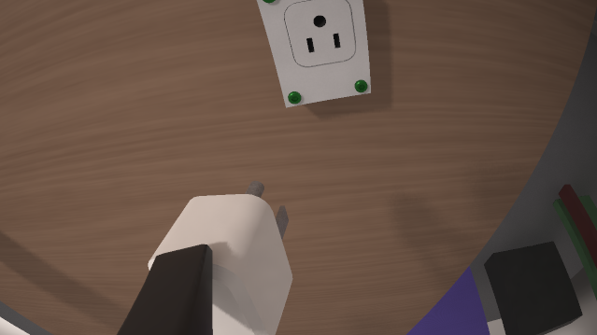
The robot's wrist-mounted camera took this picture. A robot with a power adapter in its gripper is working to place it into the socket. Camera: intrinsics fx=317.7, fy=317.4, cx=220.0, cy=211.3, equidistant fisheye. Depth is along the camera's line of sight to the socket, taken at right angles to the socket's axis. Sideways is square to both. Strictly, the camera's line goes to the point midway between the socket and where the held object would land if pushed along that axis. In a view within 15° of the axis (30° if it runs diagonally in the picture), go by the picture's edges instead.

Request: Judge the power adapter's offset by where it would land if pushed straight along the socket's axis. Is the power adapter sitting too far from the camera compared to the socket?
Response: Yes
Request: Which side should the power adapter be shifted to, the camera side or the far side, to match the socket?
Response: The camera side, 19.3 mm.
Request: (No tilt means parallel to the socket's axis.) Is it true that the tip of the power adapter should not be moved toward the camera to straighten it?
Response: No
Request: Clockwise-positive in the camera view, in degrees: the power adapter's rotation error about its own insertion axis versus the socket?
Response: -4°
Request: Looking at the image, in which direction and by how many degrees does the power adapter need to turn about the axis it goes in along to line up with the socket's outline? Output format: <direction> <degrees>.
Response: clockwise 4
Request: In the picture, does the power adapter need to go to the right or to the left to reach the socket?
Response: It needs to go to the right.
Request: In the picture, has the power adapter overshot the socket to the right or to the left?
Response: It has overshot to the left.
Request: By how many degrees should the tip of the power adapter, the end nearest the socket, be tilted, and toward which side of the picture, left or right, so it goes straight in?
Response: 15° to the left
